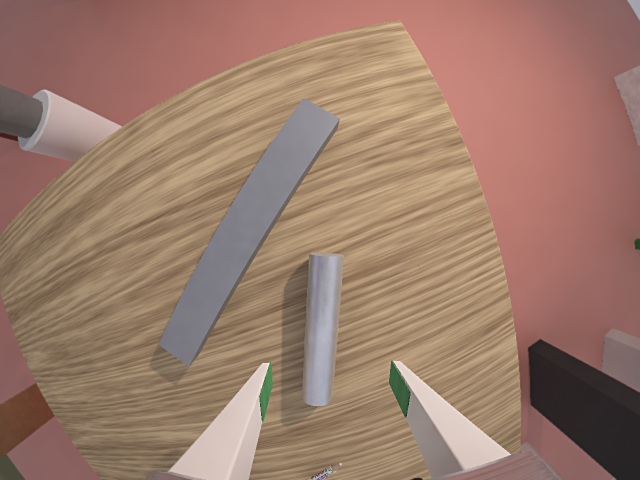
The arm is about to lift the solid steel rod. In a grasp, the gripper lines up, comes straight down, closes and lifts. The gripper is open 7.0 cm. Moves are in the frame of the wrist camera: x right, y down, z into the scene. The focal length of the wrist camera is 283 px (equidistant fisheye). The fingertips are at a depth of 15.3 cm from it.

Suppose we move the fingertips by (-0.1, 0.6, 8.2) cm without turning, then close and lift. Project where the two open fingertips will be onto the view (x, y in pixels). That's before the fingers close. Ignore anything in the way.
(286, 337) and (366, 337)

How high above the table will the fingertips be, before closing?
2.5 cm

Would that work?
No

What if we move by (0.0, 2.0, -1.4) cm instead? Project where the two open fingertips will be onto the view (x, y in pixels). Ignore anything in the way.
(270, 413) and (392, 410)

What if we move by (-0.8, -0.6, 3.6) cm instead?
(269, 343) and (368, 343)
